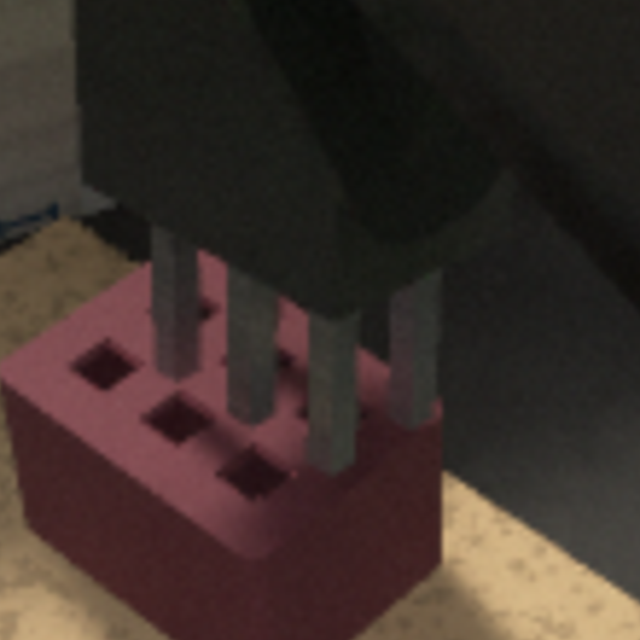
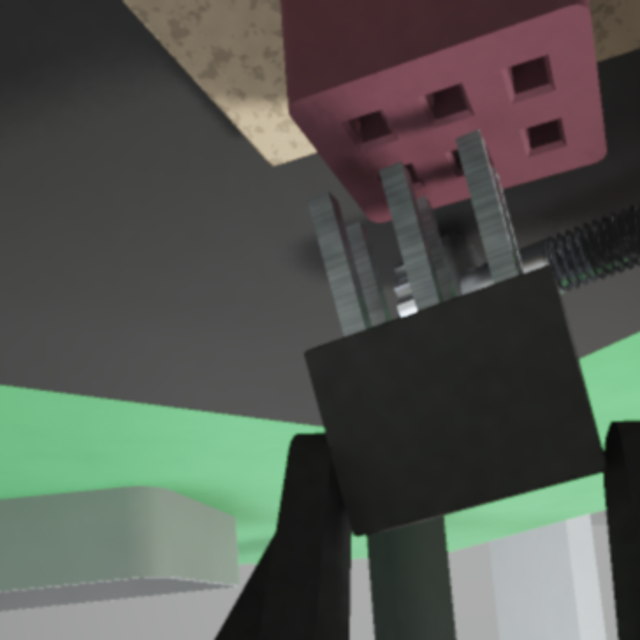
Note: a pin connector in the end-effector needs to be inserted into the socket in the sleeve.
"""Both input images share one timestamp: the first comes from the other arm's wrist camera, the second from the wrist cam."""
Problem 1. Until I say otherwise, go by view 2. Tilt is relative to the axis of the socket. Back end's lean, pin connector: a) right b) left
a

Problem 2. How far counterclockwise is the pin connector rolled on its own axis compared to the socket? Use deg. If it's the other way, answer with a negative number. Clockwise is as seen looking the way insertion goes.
-1

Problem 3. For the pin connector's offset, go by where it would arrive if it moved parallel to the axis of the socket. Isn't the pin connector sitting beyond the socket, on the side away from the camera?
Yes

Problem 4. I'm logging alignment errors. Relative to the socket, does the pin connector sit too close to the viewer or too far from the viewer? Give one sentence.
It sits too far from the viewer.

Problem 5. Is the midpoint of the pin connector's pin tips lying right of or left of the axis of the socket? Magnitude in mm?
Left, 6.0 mm

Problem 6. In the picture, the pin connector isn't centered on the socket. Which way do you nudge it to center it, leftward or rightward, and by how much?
Rightward, 6.0 mm

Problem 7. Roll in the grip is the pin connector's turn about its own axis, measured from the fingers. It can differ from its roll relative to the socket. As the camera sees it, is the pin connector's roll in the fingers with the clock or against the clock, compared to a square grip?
against the clock

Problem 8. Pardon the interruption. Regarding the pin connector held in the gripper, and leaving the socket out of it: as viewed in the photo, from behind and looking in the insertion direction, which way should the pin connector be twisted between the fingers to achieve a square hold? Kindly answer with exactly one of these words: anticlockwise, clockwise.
clockwise

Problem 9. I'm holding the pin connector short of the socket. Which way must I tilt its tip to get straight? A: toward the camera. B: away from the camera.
B
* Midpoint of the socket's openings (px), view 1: (219, 388)
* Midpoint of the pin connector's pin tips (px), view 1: (293, 392)
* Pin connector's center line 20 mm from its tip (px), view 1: (295, 151)
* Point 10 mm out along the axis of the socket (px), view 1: (209, 292)
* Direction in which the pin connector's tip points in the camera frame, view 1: [-0.08, 0.85, 0.52]
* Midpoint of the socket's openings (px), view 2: (459, 135)
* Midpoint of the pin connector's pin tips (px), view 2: (407, 188)
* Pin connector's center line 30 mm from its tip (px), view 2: (480, 462)
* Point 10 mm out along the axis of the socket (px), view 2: (469, 225)
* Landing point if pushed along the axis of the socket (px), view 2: (404, 162)
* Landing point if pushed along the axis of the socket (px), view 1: (294, 421)

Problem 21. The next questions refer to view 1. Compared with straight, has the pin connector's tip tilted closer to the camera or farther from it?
Closer to the camera.
